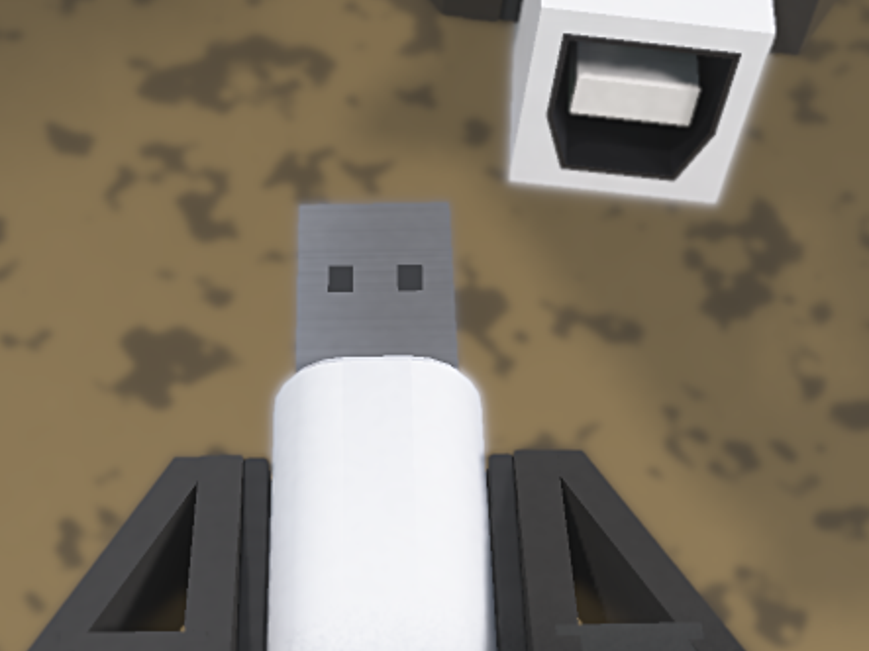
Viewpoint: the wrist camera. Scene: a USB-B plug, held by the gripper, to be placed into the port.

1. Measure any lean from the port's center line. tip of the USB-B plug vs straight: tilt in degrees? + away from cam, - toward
-2°

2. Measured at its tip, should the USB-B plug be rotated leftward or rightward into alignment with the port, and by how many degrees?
Rightward, 4°

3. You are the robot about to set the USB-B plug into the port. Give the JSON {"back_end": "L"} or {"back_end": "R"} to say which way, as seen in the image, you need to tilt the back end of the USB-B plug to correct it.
{"back_end": "L"}

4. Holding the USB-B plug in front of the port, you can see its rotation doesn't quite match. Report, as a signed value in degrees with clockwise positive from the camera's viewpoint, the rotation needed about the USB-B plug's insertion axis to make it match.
+5 degrees

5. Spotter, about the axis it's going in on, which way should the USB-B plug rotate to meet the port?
Clockwise

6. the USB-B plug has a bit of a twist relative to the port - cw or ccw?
ccw

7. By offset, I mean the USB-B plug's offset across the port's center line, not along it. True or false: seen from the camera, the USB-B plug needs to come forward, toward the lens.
True

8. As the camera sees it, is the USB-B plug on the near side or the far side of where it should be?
the far side

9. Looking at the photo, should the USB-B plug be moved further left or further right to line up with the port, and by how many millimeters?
Further right, 13.6 mm

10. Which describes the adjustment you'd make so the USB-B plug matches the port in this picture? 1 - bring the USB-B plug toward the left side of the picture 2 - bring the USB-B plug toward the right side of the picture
2

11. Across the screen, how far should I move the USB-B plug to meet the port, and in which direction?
13.6 mm to the right
